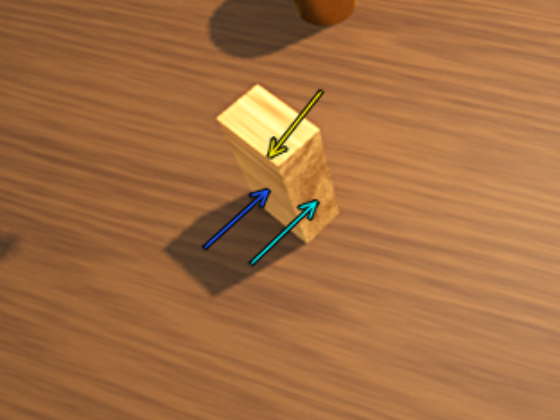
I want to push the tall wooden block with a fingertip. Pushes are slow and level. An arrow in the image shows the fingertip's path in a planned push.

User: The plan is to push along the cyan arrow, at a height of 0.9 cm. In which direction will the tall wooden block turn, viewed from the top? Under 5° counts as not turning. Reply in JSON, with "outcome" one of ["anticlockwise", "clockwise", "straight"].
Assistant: {"outcome": "anticlockwise"}
